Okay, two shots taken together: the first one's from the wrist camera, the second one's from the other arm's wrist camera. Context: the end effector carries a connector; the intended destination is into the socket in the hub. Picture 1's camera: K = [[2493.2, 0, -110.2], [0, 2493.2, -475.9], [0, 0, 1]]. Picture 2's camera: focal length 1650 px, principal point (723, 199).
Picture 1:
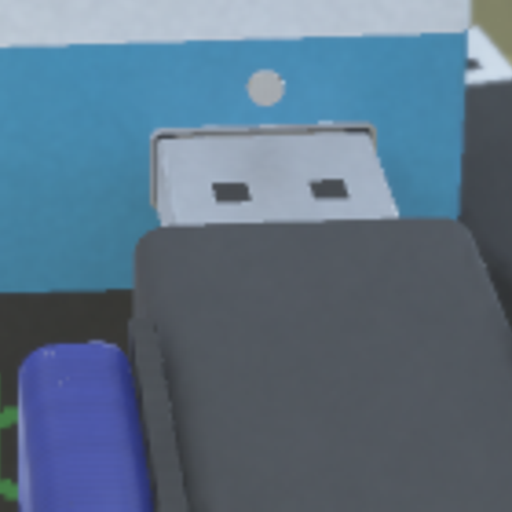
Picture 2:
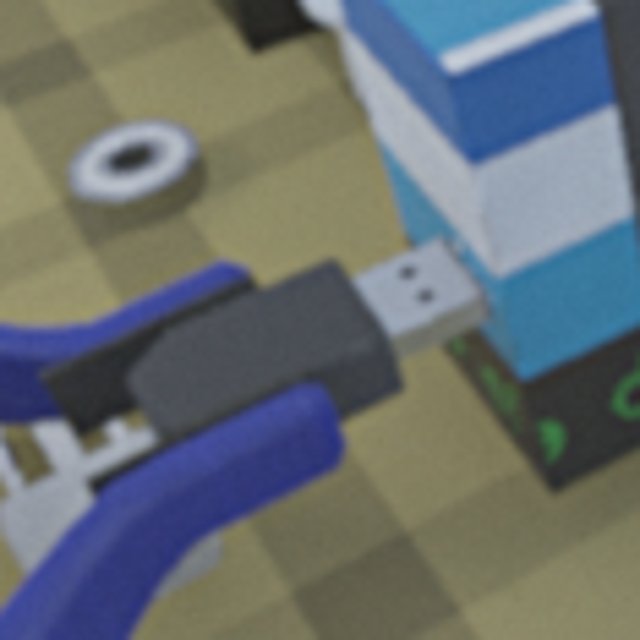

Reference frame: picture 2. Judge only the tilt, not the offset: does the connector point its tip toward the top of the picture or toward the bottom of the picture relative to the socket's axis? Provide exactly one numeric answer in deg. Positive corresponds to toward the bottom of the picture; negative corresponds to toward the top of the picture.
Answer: 0
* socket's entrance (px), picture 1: (262, 166)
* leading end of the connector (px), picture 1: (262, 168)
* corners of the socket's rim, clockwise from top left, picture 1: (155, 133), (372, 126), (369, 199), (154, 205)
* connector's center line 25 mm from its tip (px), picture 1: (348, 466)
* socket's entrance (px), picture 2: (467, 277)
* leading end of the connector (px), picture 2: (465, 278)
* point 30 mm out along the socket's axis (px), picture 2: (223, 391)
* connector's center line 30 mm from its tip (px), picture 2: (221, 391)
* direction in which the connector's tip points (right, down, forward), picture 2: [0.84, -0.40, 0.36]
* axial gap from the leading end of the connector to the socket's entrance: 0.2 mm
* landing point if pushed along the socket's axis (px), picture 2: (466, 277)
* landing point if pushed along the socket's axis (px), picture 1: (261, 166)
